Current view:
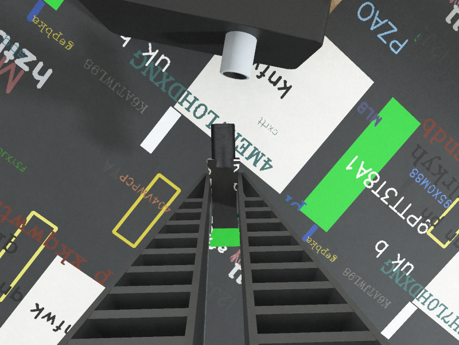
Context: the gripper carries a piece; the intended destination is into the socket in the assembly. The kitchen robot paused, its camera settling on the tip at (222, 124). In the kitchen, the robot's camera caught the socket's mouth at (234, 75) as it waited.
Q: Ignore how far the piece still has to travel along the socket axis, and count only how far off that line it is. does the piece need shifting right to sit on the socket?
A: yes
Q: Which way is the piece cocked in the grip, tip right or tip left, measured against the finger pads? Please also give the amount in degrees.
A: 0°
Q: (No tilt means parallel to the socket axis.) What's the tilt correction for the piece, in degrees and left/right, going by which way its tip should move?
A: 11° right
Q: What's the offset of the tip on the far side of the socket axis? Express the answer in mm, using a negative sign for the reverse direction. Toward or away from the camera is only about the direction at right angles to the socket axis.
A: -5.7
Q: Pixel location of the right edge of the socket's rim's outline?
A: (246, 78)
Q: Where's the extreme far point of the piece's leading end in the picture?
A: (222, 124)
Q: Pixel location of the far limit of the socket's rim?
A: (234, 78)
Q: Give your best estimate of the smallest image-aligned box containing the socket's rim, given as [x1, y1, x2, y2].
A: [223, 71, 246, 79]
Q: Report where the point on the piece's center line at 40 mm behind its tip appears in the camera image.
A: (225, 222)
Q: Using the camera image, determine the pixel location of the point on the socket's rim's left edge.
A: (222, 73)
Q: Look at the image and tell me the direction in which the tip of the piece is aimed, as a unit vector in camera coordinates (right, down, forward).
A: [-0.02, -0.99, -0.13]
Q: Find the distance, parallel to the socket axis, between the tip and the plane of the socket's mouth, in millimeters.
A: 20.2 mm
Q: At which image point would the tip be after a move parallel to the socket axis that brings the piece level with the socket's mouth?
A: (231, 71)
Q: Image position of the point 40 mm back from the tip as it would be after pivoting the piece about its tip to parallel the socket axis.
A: (206, 221)
